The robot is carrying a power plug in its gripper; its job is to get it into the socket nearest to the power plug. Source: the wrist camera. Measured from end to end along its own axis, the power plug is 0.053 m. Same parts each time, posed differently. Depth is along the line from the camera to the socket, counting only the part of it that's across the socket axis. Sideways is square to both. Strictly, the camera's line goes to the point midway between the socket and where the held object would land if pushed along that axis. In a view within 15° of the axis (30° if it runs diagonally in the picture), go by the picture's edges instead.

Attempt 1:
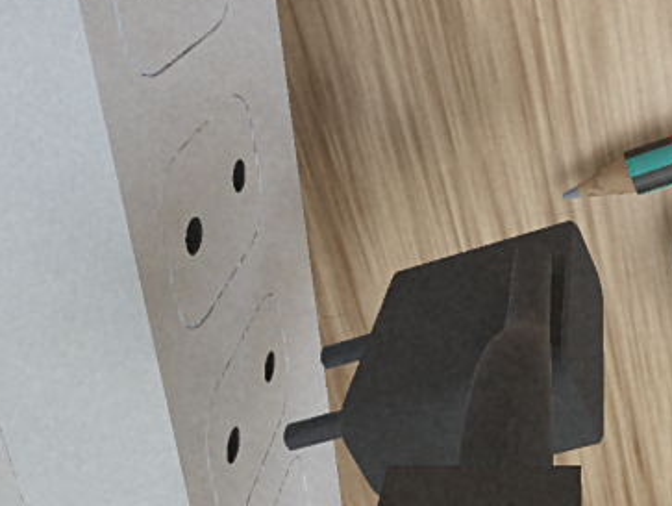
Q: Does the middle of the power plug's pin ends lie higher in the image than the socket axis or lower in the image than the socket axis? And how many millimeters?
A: higher, 1.2 mm
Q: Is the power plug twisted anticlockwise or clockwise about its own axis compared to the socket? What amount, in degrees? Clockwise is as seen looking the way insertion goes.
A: 0 deg
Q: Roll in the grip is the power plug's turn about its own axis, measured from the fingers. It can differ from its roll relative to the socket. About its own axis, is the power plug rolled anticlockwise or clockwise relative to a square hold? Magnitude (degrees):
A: anticlockwise, 4 deg
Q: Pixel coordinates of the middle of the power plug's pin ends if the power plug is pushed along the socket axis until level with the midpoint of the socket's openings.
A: x=247, y=396

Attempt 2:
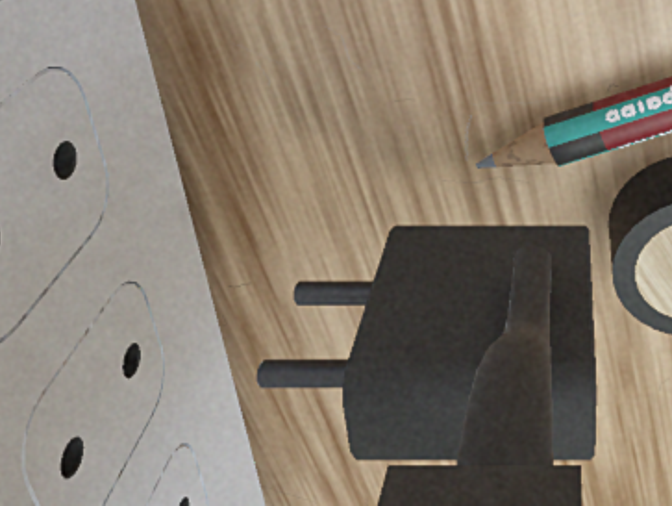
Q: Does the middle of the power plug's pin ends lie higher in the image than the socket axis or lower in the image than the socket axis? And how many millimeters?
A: higher, 11.7 mm
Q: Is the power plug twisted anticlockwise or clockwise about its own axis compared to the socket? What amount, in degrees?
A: clockwise, 2 deg
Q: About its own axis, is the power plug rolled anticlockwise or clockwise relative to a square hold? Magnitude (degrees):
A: anticlockwise, 8 deg
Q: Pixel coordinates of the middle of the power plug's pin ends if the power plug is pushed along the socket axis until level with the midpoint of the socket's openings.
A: x=122, y=330

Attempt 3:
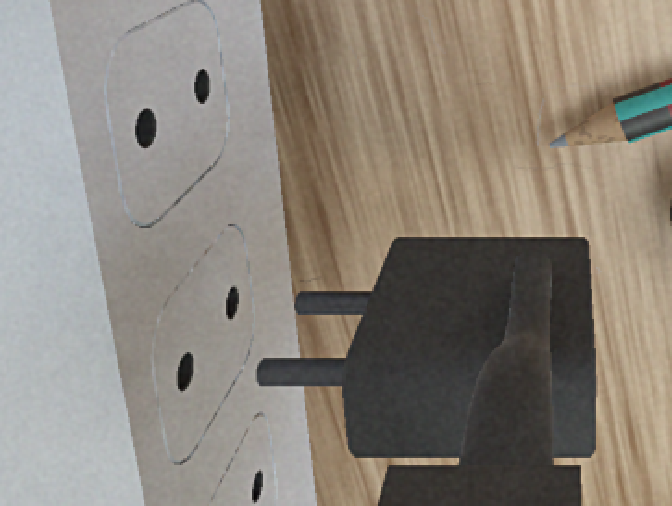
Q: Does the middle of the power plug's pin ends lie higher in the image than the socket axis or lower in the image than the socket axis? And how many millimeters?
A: 0.0 mm
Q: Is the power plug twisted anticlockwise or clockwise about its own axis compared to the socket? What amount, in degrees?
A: 0 deg
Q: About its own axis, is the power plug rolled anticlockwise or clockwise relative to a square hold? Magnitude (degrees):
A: 0 deg
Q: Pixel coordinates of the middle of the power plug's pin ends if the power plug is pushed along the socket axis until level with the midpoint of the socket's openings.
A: x=210, y=335

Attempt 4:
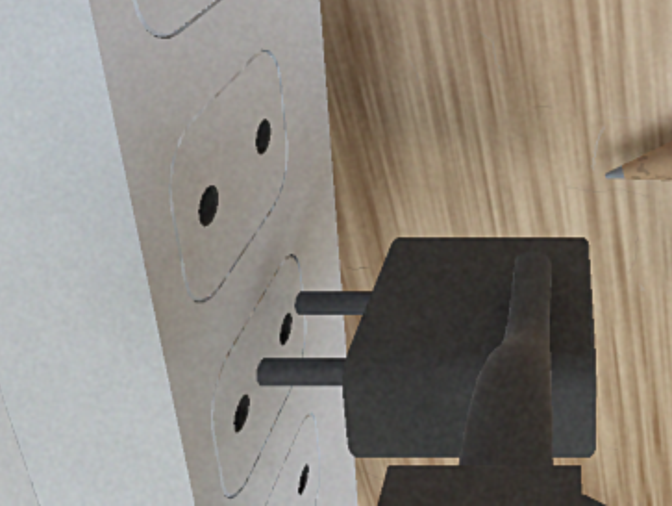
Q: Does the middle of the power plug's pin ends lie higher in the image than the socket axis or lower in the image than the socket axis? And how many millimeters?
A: higher, 5.6 mm
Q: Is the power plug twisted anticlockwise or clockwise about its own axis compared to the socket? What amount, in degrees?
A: clockwise, 9 deg
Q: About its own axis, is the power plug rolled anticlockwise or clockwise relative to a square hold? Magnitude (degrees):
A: 0 deg
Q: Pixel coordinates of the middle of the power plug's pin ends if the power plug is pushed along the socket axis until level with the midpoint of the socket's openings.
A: x=261, y=333
